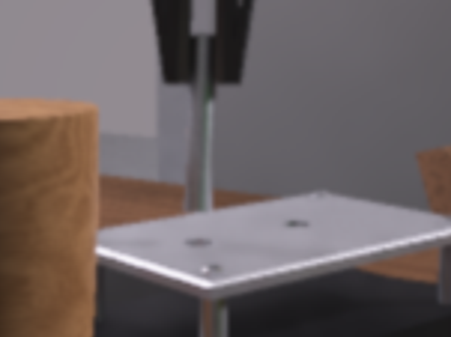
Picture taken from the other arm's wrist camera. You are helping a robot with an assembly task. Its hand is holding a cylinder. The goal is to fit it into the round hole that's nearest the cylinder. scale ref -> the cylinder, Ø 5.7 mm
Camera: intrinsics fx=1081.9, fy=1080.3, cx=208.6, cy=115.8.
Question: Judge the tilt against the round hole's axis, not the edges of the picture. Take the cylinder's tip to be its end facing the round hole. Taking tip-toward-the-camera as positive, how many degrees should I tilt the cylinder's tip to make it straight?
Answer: -16 degrees
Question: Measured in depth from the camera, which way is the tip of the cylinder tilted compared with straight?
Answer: Toward the camera
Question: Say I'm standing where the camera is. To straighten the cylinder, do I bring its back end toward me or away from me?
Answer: Toward
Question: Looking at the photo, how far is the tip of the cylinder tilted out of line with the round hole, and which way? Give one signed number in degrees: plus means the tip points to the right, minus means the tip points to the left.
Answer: -3°
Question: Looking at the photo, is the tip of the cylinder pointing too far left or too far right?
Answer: It's pointing too far left.
